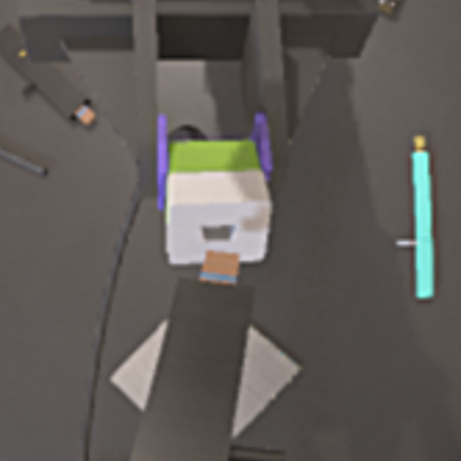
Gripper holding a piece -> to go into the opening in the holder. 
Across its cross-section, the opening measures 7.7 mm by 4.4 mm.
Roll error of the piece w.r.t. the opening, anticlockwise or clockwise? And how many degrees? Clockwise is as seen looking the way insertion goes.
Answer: Hard to tell from this view: somewhere between 24.0° clockwise and 5.0° anticlockwise. I'd look again from closer, or from another side.
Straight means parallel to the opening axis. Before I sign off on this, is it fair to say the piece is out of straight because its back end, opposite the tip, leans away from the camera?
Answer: Yes
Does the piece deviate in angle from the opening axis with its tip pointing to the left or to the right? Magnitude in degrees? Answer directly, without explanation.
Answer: right, 14.4°
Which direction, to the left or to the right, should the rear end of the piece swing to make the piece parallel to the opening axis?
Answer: right
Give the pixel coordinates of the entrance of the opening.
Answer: (218, 233)
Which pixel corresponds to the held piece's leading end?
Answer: (223, 257)
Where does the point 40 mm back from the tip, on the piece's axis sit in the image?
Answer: (187, 430)
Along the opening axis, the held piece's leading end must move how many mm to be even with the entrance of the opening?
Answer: 7 mm
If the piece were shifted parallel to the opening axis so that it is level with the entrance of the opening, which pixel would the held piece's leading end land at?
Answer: (219, 234)
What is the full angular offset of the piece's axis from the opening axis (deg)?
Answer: 14.8°
